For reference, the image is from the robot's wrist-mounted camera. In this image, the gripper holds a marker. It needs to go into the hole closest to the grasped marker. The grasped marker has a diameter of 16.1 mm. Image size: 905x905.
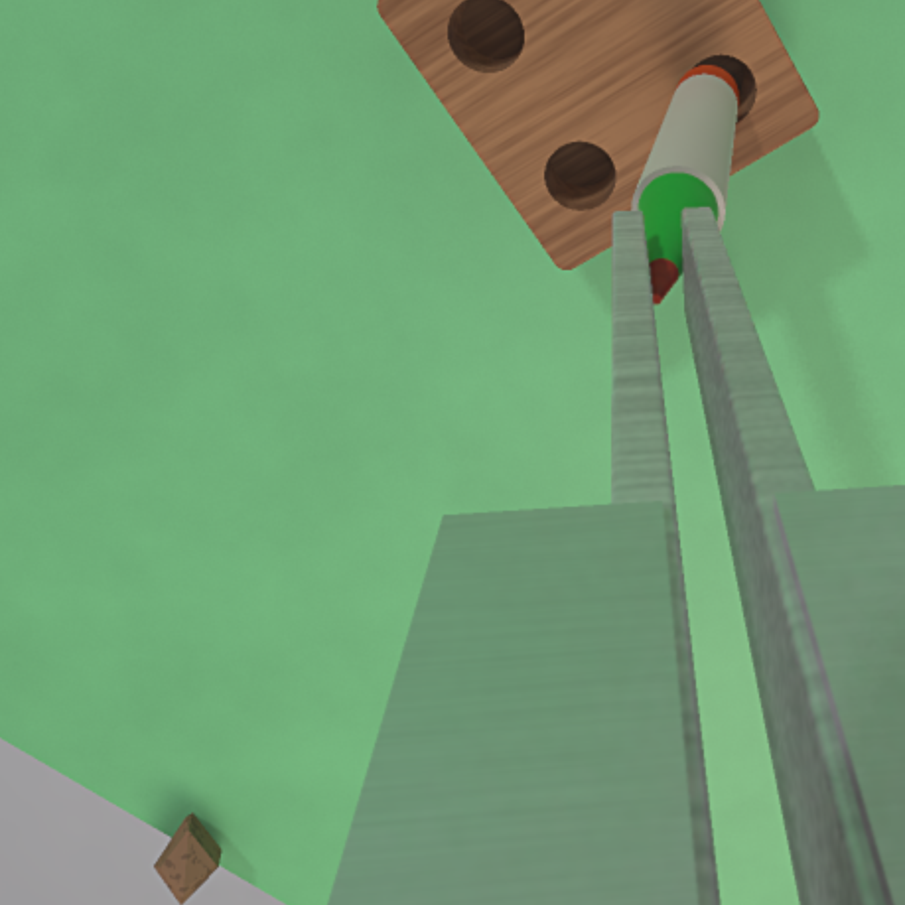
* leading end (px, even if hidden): (707, 95)
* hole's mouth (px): (720, 91)
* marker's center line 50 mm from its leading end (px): (693, 152)
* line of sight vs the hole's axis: 12°
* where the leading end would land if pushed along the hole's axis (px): (705, 92)
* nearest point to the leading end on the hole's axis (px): (722, 95)

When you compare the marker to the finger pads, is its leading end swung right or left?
right

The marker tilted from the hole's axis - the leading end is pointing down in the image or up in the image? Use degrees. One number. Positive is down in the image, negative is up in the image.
-3

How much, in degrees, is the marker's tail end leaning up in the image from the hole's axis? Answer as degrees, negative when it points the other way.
-3

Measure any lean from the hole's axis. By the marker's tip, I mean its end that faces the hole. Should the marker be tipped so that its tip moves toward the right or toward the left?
Its tip should move toward the left.

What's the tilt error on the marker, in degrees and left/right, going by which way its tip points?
9° right
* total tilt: 10°
